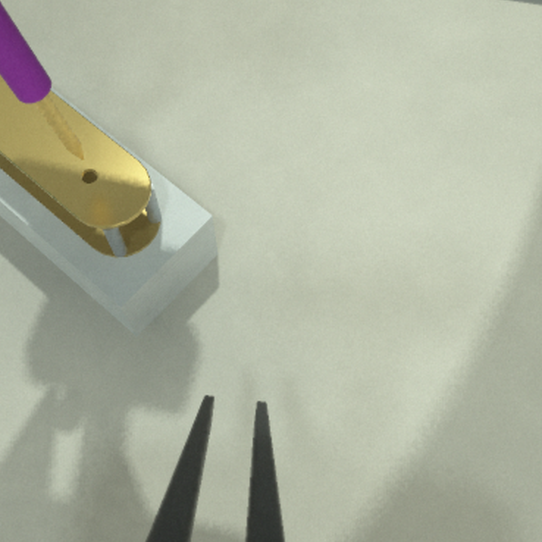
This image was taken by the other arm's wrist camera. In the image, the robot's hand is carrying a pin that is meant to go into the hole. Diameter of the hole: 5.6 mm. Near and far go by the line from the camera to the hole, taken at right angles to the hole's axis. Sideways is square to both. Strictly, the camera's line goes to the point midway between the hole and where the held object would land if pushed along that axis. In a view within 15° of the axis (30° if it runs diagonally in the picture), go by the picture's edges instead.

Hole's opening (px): (89, 176)
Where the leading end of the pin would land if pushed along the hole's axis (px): (90, 177)
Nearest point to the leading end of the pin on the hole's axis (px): (81, 158)
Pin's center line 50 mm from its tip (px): (7, 50)
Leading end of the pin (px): (83, 159)
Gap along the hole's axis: 11.2 mm
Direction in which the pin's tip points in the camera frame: [0.17, 0.40, 0.90]
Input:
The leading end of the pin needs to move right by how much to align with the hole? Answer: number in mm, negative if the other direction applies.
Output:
-0.3
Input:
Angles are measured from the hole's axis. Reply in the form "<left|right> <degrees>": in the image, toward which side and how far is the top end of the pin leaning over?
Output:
left 7
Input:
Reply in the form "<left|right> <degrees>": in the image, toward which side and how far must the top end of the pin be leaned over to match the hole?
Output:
right 7
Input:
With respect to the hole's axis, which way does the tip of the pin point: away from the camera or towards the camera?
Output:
Towards
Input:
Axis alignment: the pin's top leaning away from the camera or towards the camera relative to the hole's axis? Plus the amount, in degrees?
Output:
Away, 6°
